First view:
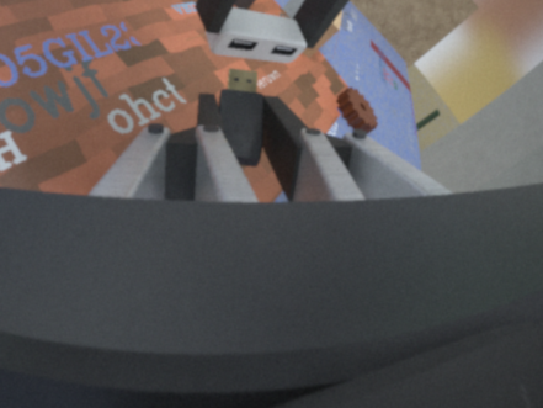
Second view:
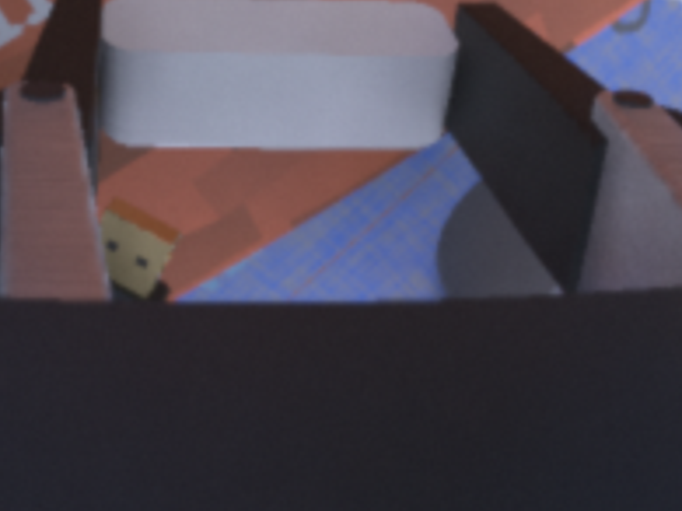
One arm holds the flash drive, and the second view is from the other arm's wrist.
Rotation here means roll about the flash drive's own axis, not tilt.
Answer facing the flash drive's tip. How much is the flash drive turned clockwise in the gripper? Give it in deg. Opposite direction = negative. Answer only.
0

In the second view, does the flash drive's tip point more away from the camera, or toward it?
Toward

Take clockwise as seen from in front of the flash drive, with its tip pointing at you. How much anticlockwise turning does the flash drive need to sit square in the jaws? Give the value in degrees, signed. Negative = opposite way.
0
